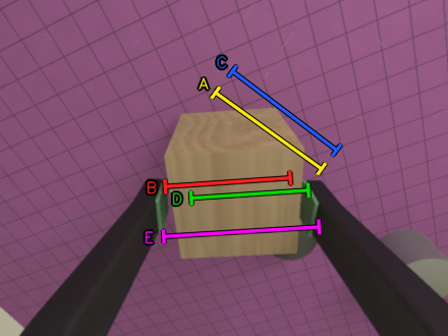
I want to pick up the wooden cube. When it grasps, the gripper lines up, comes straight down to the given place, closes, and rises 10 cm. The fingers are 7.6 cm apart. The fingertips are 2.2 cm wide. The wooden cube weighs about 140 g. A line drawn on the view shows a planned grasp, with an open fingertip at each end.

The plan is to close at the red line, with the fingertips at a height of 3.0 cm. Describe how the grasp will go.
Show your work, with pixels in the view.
Open fingertips: (165, 186) and (290, 177)
Way in: clear.
The fingers overlap it by 3.2 cm from their tips.
Width at the pads: 6.1 cm
Once gripped, the pads press on it head-on.
Weight: about 140 g
Center of mass: (232, 175), 0.5 cm horizontally from the middle of where it's gripped
The pads can hold that.
Answer: It's held firmly, and lifts cleanly.
